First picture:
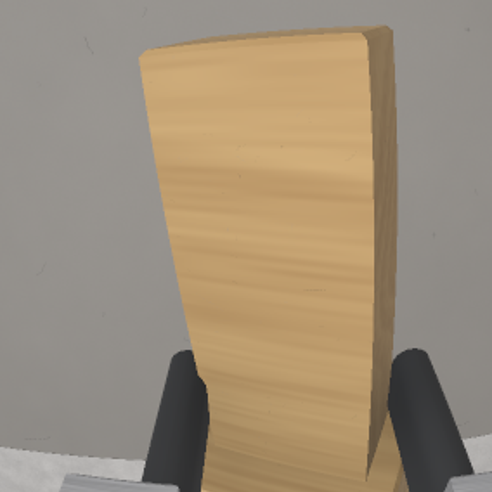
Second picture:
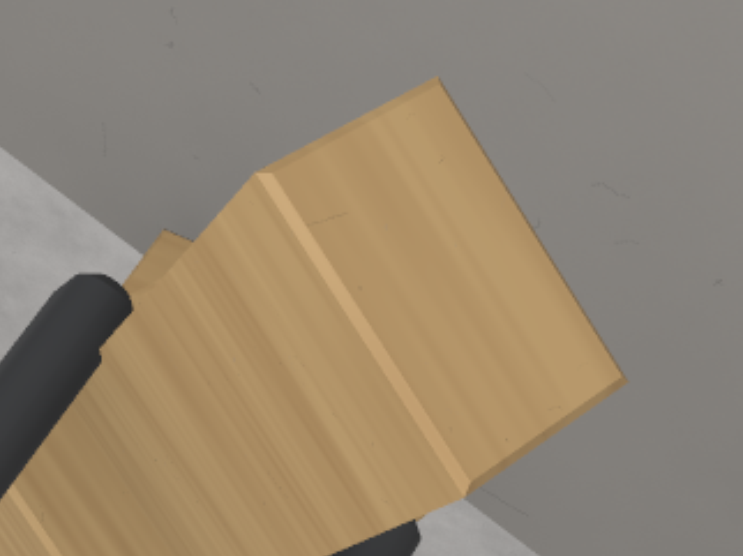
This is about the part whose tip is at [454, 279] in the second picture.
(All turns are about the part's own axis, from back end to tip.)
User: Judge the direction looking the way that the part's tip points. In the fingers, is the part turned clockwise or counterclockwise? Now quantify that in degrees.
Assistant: counterclockwise, 22 degrees
